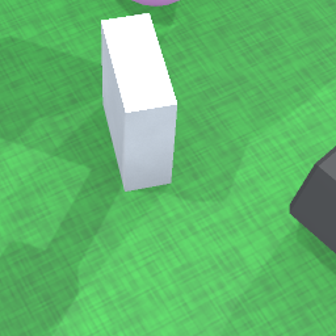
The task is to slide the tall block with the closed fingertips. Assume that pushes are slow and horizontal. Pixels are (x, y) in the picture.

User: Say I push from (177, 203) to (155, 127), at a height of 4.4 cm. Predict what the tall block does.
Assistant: It slides along with almost no turn.
